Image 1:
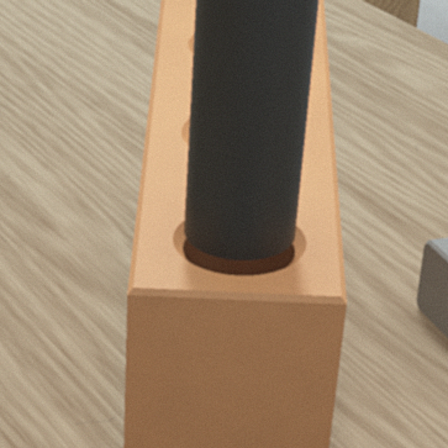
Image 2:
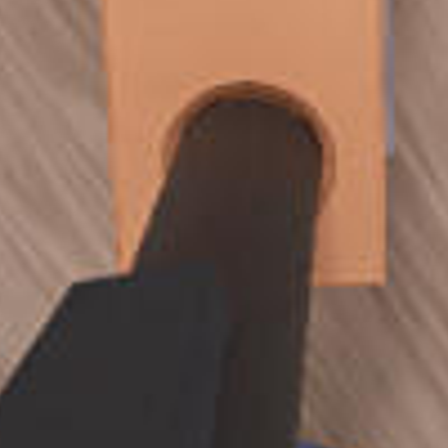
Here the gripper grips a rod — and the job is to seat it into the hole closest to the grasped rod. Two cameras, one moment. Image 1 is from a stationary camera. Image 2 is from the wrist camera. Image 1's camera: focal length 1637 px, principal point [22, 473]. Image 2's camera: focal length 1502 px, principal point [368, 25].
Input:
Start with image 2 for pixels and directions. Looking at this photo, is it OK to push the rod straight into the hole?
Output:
Yes. It's lined up and straight, so push it straight in.
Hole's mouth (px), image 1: [239, 240]
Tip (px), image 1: [239, 231]
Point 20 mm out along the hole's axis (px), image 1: [246, 145]
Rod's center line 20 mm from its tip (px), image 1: [246, 135]
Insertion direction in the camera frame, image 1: [0.02, 0.78, 0.63]
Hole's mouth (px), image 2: [249, 165]
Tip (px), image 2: [247, 169]
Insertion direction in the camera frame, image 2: [0.00, -0.25, 0.97]
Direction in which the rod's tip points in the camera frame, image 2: [0.00, -0.24, 0.97]
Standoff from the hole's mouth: 2 mm
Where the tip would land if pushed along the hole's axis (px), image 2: [248, 165]
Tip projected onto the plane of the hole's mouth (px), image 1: [238, 240]

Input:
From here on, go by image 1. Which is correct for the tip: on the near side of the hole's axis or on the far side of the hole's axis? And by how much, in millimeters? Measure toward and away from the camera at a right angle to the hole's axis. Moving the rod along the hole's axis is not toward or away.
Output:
0 mm

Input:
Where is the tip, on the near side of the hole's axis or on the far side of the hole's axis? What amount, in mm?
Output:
0 mm
